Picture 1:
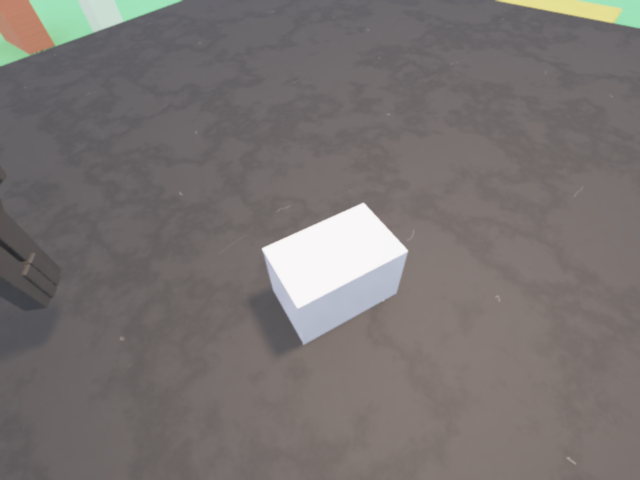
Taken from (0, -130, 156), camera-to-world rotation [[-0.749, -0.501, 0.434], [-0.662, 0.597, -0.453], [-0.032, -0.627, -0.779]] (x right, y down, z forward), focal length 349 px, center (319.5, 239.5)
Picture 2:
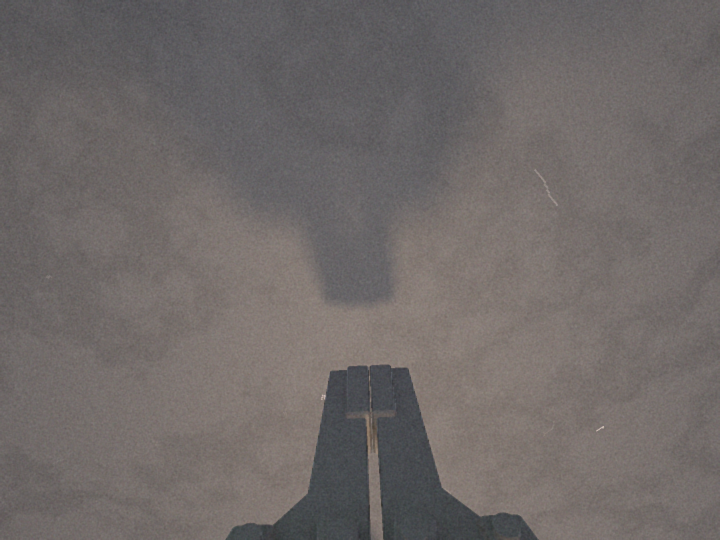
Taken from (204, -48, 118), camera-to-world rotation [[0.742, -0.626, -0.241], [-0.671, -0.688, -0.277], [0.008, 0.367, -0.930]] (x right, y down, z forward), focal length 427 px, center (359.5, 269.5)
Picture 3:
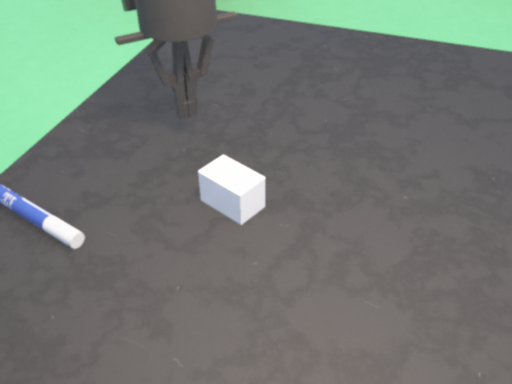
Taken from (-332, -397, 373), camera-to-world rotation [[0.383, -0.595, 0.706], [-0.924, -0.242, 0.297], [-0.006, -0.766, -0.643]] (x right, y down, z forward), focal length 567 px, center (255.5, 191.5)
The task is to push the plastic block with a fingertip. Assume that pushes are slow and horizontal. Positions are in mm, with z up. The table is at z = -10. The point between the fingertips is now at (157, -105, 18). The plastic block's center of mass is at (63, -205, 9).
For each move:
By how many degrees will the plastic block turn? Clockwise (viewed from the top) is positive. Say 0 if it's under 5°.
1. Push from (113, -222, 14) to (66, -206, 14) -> 0
